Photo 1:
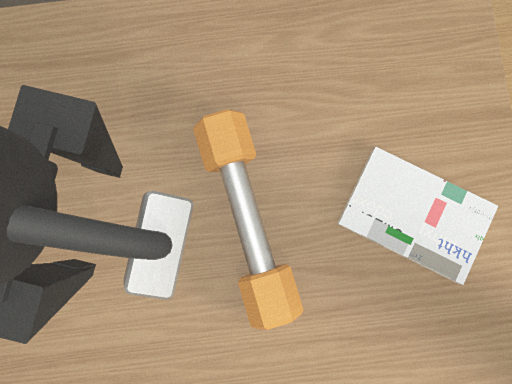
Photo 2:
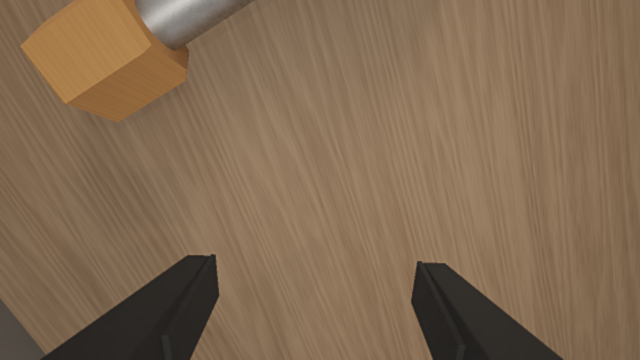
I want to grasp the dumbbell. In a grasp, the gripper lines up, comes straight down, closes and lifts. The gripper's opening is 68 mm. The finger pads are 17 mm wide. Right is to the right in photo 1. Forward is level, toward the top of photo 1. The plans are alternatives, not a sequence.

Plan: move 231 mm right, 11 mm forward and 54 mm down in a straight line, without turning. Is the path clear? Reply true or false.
true

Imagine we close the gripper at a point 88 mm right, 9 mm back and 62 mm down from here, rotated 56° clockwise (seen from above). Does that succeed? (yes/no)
no

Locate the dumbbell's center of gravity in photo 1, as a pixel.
(247, 217)

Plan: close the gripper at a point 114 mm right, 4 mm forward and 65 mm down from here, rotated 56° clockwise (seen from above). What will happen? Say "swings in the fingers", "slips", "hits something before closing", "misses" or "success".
success

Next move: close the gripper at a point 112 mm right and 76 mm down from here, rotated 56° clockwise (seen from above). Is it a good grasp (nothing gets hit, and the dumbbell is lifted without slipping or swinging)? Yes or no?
Yes

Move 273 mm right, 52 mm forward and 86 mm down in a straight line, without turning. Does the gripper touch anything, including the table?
Yes

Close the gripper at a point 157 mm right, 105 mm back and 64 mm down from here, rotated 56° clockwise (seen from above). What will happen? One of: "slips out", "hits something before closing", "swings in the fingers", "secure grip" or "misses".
misses

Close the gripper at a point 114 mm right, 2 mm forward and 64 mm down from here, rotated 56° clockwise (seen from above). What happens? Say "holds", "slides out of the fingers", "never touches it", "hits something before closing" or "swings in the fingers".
holds

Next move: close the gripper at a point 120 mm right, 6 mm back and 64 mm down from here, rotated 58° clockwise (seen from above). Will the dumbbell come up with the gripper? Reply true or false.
true

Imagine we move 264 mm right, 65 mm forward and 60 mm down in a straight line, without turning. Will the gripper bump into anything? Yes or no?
No

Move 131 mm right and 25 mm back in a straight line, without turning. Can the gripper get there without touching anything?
Yes
